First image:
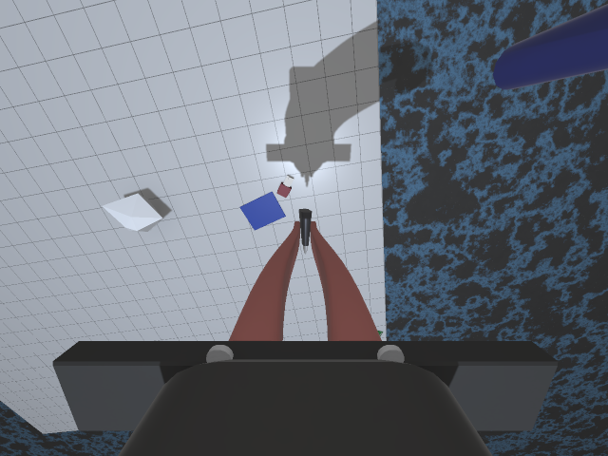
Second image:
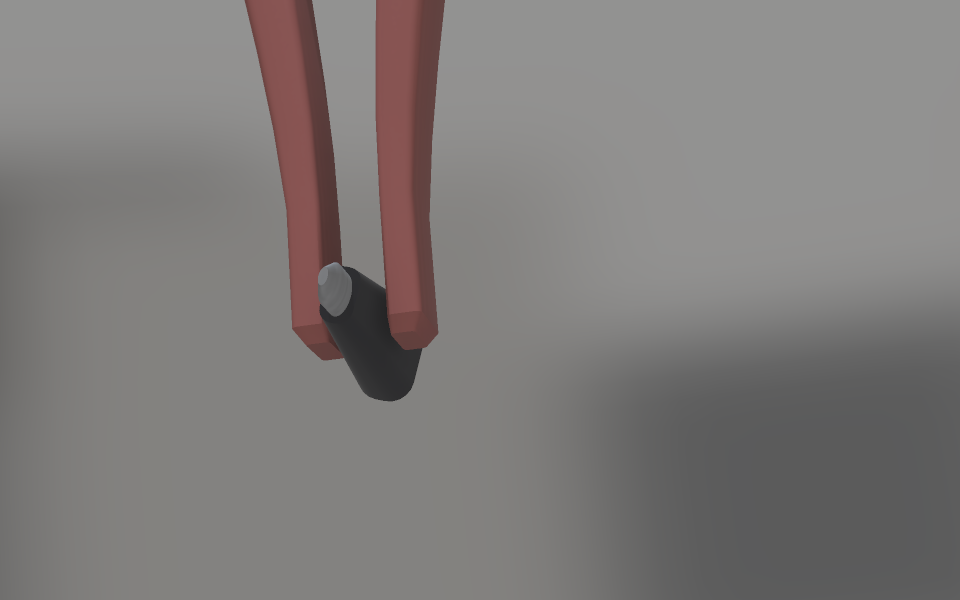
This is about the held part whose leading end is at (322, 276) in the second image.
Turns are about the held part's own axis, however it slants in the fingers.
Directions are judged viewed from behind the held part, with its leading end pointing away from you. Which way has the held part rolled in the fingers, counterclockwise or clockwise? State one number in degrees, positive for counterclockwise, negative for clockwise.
18
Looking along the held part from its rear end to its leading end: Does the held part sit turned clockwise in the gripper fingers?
No
